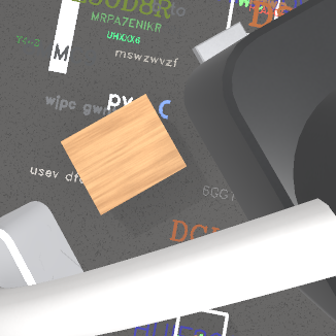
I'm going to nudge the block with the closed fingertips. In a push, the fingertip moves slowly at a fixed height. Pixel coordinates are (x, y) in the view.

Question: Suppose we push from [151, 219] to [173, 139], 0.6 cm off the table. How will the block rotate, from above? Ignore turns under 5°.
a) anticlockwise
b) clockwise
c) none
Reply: a
